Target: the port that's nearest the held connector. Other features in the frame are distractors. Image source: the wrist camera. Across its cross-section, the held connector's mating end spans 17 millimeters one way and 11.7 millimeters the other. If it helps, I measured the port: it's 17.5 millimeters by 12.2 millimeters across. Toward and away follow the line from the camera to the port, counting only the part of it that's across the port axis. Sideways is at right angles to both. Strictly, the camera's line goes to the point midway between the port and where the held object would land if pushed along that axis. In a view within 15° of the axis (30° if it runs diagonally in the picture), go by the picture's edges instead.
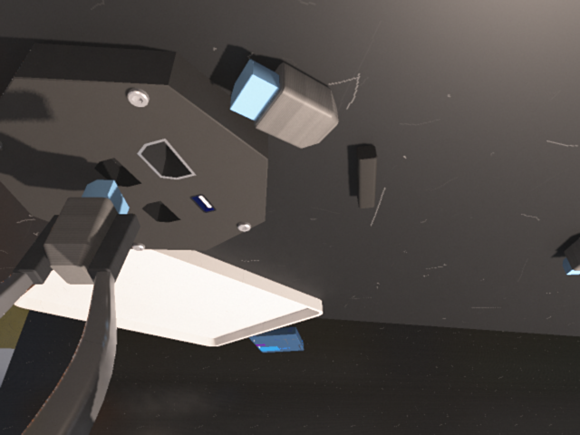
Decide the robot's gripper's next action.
Swing the held connector's rear end 4 degrees right and 4 degrees away from the camera, pivoting on its leading end. Turn it 17 degrees counterclockwise, as seen from its rear end. Shift the held connector 0.9 mm right and 3.7 mm towards the camera. Then slide it straight in.
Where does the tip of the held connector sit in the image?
(108, 194)
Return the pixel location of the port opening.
(116, 174)
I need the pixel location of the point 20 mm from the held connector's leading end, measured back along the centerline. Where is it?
(91, 233)
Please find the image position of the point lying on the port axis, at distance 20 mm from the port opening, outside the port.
(104, 214)
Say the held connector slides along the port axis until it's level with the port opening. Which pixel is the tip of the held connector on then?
(112, 178)
